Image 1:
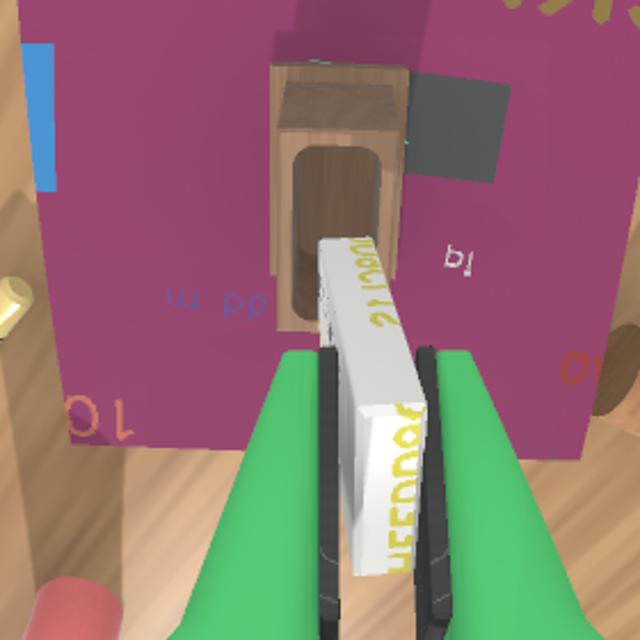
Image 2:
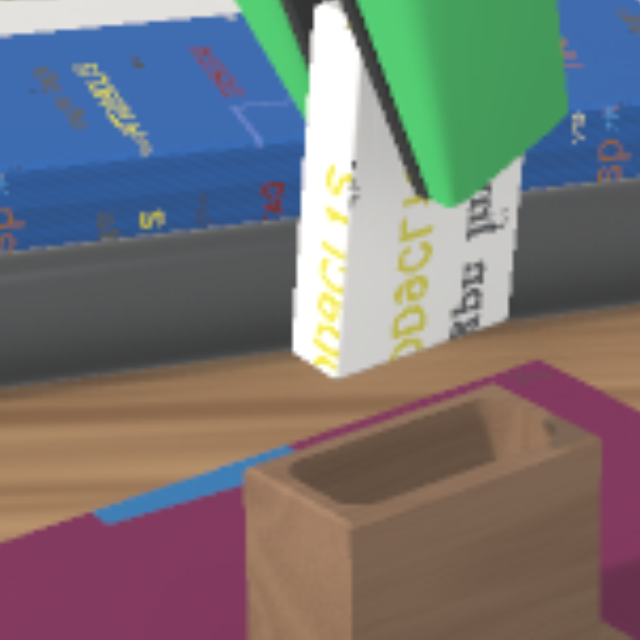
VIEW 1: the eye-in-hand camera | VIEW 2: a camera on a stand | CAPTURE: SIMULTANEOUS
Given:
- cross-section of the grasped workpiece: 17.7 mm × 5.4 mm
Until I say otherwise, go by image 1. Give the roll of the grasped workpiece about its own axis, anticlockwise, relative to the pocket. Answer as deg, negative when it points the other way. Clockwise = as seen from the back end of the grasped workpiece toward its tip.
1.9
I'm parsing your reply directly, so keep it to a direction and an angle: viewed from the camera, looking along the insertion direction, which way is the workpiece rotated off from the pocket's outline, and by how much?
counterclockwise 1.9°
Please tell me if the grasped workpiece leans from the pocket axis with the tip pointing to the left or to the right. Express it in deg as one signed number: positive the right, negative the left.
-6.8
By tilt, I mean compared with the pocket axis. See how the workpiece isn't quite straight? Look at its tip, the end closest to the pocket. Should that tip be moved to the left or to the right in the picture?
Right
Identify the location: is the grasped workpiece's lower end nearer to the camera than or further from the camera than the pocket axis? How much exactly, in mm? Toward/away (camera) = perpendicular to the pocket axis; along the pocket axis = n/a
3.4 mm further
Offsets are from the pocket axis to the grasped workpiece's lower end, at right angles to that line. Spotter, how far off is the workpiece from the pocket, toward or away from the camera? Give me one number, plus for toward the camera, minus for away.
-3.4 mm
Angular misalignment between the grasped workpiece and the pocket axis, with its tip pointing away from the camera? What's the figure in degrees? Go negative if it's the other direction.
0.1
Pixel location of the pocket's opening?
(334, 237)
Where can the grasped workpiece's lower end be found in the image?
(344, 312)
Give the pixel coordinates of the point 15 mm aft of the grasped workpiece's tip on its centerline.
(364, 394)
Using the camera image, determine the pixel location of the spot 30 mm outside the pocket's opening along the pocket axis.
(332, 389)
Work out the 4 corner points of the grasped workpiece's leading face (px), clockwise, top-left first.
(323, 241), (366, 239), (363, 377), (324, 380)
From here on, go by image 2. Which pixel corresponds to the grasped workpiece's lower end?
(400, 339)
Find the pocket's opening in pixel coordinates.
(424, 450)
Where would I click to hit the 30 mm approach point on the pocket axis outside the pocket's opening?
(422, 94)
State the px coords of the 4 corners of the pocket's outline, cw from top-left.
(275, 467), (492, 393), (570, 434), (353, 511)
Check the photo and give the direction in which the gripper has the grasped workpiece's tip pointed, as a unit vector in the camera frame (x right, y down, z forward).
[-0.17, 0.81, 0.56]
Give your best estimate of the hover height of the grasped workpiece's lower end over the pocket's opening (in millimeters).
11.0
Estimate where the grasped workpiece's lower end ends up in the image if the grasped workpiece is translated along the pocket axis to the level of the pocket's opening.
(401, 467)
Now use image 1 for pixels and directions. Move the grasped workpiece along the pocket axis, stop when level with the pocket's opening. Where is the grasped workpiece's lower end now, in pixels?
(344, 264)
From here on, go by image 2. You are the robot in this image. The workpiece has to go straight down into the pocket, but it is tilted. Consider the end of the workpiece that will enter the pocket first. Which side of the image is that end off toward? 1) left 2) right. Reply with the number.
1
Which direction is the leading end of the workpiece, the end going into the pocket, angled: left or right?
left
